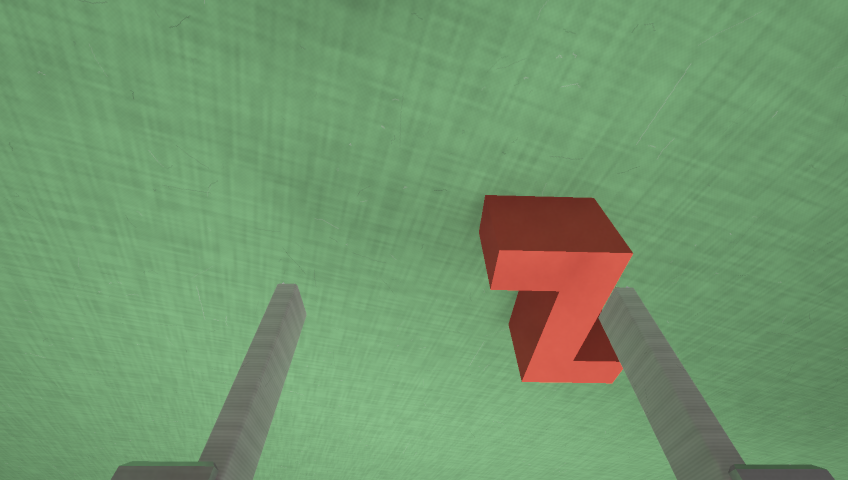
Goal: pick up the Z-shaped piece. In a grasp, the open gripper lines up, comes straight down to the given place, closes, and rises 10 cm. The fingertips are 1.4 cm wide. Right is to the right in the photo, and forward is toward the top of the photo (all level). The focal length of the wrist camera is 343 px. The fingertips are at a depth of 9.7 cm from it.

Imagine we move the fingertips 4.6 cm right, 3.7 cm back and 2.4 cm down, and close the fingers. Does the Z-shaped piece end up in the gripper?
Yes

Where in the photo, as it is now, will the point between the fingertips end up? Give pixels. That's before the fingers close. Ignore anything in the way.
(559, 313)

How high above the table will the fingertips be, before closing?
2.4 cm

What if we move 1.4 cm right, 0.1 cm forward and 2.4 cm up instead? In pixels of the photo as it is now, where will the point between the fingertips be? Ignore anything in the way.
(522, 375)
